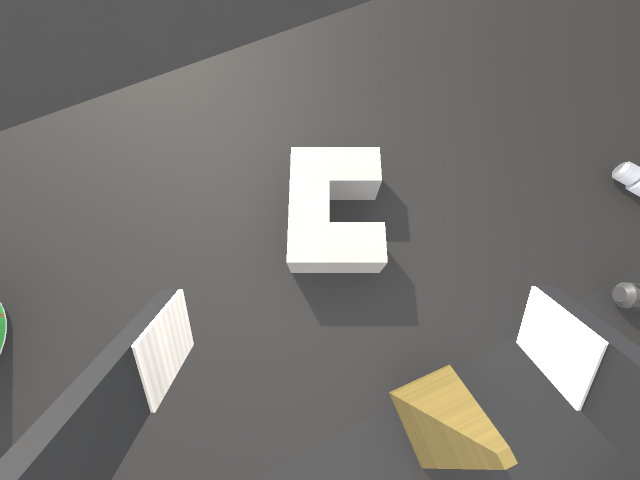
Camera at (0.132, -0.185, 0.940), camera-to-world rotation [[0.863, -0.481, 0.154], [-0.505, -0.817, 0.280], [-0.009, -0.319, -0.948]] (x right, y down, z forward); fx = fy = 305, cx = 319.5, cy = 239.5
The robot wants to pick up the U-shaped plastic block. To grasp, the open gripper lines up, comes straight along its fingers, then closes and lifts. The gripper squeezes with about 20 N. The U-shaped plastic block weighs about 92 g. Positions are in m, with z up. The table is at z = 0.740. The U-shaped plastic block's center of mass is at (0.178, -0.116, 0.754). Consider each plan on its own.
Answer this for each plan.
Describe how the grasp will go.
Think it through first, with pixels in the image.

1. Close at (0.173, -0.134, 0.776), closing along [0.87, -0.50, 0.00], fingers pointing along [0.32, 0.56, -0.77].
Open fingertips: (250, 224) and (427, 223)
Their height above the table: 0.036 m
Way in: clear.
Between the pads: nothing. They close 0.002 m short of it.
Answer: The fingers miss it, and close on air.

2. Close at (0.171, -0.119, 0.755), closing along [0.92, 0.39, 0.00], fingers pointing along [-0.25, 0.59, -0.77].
Open fingertips: (273, 281) and (366, 165)
Their height above the table: 0.015 m
Way in: a finger hits the U-shaped plastic block at (380, 160).
Answer: A finger hits the U-shaped plastic block on the way in.

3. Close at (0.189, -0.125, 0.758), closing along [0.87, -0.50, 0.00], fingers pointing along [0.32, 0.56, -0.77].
Open fingertips: (274, 212) and (431, 211)
Their height above the table: 0.018 m
Way in: clear.
The fingers overlap it by 0.022 m from their tips.
Width at the pads: 0.058 m
Once gripped, the pads press on it head-on.
Weight: about 92 g
Center of mass: (330, 210)
The pads can hold that.
Answer: It's held firmly, and lifts cleanly.
